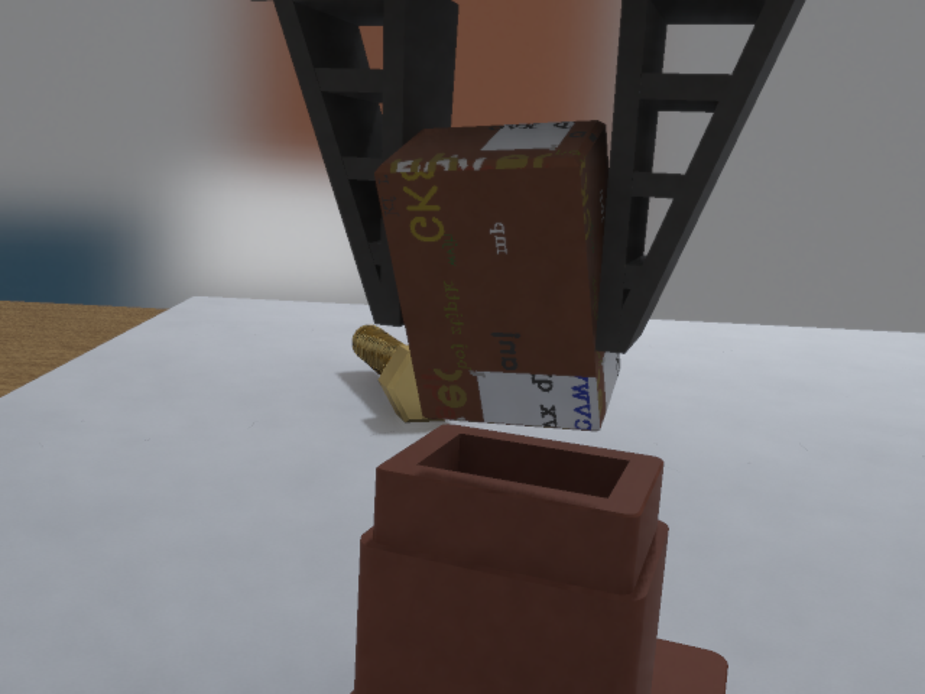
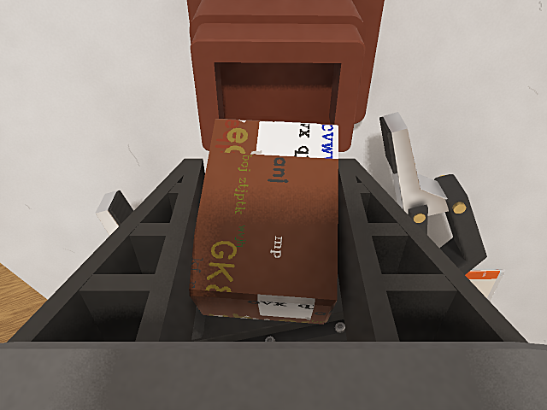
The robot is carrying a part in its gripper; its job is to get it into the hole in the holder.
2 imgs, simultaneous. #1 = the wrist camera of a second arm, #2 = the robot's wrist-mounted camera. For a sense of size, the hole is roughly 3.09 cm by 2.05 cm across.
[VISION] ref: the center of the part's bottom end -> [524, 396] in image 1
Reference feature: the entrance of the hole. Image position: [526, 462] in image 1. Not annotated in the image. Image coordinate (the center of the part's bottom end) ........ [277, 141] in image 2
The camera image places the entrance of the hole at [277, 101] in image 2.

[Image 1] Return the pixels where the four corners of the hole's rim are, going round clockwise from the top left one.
[416, 464], [460, 433], [630, 460], [608, 498]
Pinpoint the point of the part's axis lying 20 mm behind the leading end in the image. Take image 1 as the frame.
[509, 282]
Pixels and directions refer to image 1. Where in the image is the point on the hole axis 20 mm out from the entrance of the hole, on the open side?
[535, 343]
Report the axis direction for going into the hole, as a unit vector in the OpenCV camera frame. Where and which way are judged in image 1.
[-0.06, 0.98, 0.18]
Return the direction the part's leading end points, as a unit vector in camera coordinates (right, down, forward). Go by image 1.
[0.14, 0.86, 0.49]
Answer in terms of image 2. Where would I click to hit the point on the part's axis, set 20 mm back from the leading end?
[270, 215]
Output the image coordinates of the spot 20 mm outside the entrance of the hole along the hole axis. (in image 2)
[277, 143]
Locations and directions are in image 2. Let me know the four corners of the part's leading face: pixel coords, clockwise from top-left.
[220, 118], [333, 124], [327, 162], [227, 156]
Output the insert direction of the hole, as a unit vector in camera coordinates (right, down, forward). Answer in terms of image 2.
[0.00, -0.65, 0.76]
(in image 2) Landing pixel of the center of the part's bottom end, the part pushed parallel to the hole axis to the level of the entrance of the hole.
[276, 117]
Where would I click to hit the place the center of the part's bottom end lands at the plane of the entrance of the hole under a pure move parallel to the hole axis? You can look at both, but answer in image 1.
[518, 470]
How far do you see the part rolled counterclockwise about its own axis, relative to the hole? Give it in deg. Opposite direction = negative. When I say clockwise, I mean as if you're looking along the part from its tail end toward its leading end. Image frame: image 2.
0
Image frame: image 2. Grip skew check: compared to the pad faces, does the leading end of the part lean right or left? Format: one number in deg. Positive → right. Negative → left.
5
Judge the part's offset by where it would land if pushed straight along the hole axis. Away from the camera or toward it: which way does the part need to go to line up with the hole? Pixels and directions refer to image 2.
toward
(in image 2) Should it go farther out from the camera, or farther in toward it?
Farther in toward the camera, 5 mm.
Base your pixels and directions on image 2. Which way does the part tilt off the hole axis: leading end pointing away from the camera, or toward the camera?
toward
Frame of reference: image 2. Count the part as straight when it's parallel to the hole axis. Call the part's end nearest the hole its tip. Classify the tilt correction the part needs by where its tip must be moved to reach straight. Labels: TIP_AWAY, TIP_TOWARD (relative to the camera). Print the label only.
TIP_AWAY
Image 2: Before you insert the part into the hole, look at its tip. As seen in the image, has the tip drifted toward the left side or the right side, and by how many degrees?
The right side, 5 degrees
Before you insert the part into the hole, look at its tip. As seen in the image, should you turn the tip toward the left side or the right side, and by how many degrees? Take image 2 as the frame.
The left side, 5 degrees
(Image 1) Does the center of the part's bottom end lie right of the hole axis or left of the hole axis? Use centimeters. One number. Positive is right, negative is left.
-0.1
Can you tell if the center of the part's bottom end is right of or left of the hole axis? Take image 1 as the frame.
left
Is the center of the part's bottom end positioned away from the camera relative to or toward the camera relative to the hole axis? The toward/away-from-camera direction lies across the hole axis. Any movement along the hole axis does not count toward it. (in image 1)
toward
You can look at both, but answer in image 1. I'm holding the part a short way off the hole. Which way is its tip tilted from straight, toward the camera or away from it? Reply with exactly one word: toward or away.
away
